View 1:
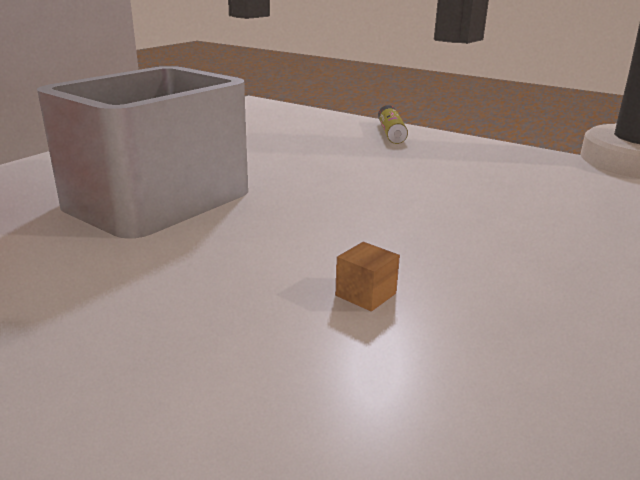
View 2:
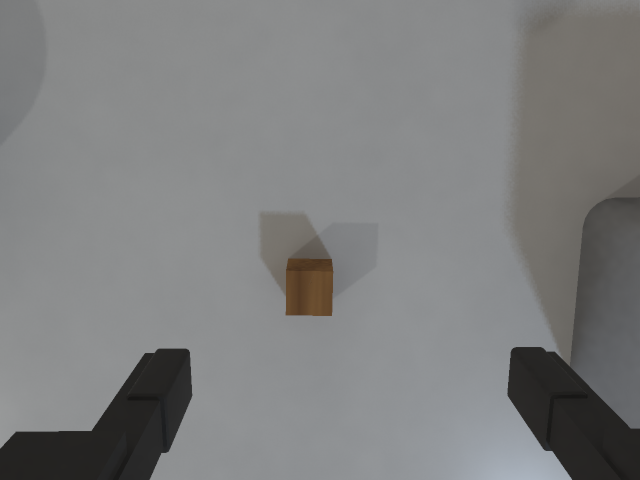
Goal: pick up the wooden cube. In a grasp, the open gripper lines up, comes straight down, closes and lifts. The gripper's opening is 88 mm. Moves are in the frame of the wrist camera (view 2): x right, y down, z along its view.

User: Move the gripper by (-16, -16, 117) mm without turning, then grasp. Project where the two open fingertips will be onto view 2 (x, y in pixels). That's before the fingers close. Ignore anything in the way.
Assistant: (213, 282) and (395, 281)

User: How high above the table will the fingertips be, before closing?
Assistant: 5 mm

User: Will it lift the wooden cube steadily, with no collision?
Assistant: Yes

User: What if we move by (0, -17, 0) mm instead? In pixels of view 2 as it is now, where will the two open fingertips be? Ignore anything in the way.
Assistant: (191, 310) and (508, 309)

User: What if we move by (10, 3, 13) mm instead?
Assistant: (233, 372) and (526, 370)
